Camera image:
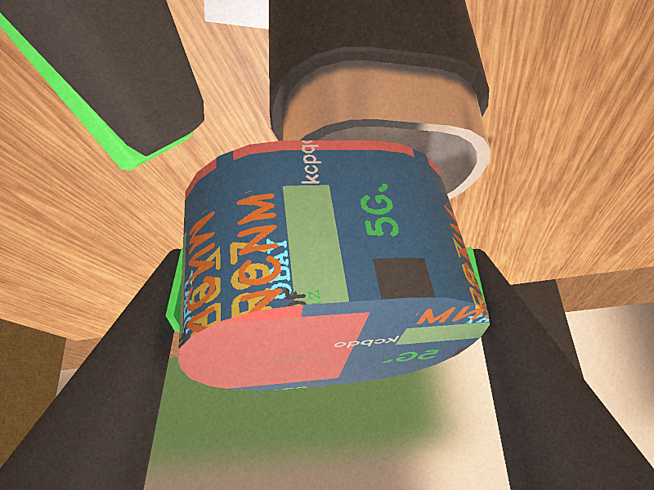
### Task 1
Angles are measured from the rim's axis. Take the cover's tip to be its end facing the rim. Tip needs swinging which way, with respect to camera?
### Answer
Toward the camera.

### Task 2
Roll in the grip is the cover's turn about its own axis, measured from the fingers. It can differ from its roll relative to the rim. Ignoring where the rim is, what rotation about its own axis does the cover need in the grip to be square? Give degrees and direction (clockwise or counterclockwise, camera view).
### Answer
7° counterclockwise

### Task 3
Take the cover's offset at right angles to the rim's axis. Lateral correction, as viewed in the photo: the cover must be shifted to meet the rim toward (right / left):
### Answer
Right

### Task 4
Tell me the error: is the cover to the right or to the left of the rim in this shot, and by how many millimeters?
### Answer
To the left, 16 millimeters

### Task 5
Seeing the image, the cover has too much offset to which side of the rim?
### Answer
The left

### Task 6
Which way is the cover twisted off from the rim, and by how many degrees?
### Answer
Counterclockwise, 3°

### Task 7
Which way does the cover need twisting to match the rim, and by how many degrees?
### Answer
Clockwise, 3°

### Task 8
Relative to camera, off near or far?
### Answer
Near

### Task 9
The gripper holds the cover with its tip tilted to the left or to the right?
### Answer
The tip is tilted to the left.

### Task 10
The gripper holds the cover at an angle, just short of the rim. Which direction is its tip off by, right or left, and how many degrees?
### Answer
Left, 5 degrees

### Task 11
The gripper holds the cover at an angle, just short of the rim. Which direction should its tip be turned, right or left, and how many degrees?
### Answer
Right, 5 degrees
